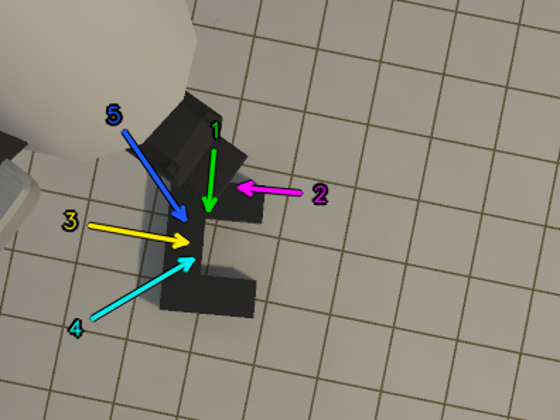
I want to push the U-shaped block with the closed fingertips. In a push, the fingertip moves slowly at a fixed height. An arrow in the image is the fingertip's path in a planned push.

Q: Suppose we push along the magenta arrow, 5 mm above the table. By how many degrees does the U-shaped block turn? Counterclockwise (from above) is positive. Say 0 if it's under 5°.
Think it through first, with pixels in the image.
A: The push goes from (300, 193) to (239, 187).
In the image, it goes mostly left.
The center of mass is at (205, 247).
The push's line passes above the center of mass.
Pushing left, above the center of mass, turns it counterclockwise.
Answer: 17
